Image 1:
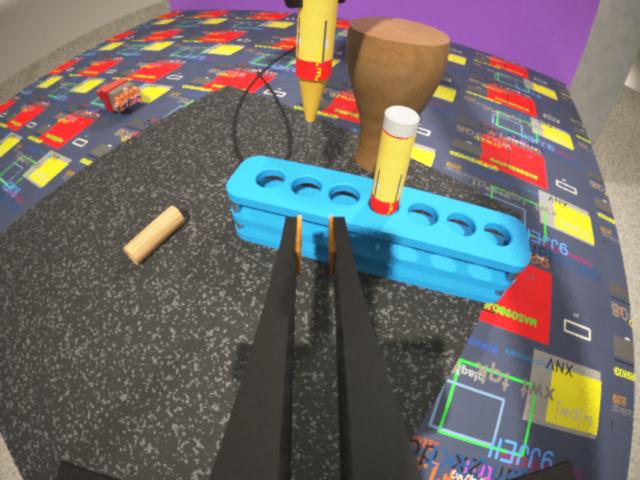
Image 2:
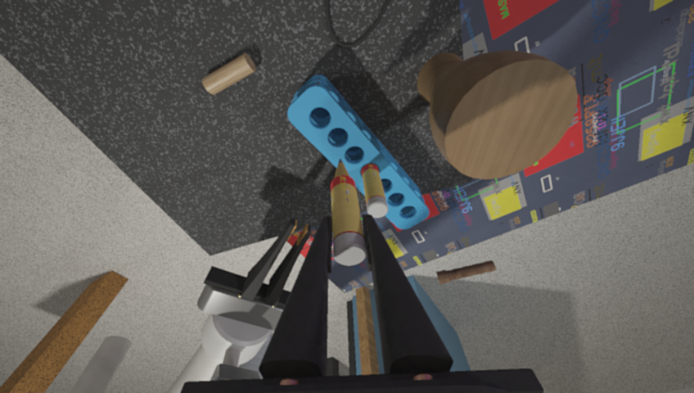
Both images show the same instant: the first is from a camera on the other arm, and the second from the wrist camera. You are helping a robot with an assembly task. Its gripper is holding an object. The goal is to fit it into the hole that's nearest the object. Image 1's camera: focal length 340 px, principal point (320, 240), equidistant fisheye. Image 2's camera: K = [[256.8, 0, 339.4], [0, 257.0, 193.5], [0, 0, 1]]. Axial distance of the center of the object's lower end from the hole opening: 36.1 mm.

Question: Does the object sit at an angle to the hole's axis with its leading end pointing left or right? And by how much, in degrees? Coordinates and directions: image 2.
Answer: Left, 2 deg

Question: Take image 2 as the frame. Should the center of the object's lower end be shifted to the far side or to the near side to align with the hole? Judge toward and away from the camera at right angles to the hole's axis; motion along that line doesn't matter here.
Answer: Near side

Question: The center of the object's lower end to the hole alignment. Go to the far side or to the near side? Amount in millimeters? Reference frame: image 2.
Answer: Near side, 1.4 mm

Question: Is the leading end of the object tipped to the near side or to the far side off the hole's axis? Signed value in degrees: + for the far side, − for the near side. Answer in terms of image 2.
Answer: -1

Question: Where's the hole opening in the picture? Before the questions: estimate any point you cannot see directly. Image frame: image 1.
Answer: (306, 185)

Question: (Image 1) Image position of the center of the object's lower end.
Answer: (309, 133)

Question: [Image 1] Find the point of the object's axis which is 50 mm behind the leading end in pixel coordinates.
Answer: (315, 39)

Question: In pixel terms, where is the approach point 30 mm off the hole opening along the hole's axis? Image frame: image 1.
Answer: (306, 142)

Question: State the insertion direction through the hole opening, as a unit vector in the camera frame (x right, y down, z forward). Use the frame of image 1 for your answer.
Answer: [-0.02, 0.63, 0.77]

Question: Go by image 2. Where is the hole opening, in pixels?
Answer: (338, 137)

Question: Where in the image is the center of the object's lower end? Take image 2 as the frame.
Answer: (340, 159)

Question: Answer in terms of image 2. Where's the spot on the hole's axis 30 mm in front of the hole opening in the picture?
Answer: (338, 154)

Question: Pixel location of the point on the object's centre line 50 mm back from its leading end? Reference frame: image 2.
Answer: (344, 201)

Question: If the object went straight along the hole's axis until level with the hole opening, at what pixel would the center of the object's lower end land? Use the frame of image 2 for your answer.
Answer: (339, 139)

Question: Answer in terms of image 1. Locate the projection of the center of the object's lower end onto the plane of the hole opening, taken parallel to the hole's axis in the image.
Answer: (309, 185)
